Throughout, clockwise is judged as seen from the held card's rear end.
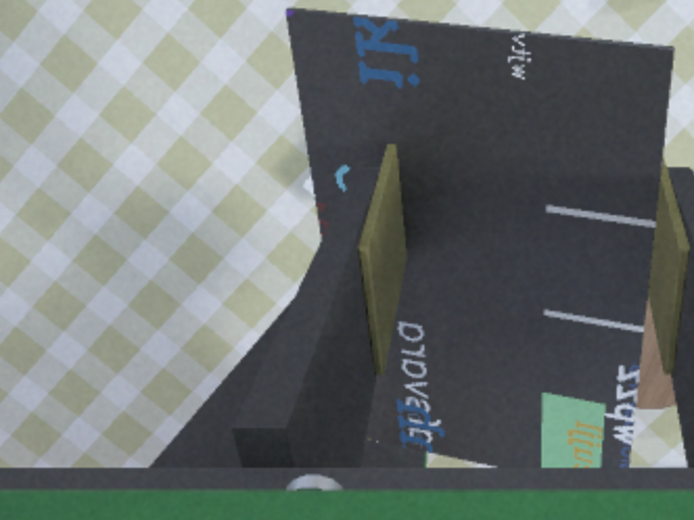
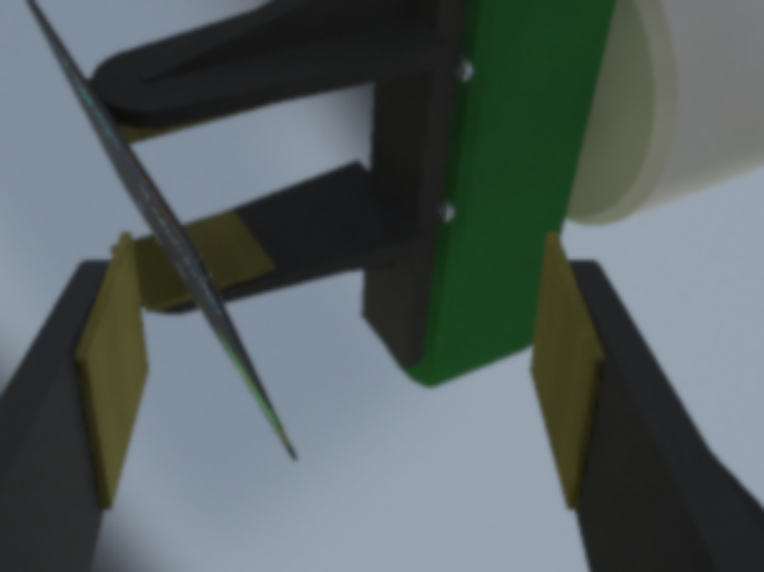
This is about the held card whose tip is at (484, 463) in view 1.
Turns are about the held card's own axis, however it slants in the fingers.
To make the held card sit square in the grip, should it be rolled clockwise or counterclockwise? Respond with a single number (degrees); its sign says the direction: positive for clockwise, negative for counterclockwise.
-15
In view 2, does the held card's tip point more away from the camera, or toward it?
Toward
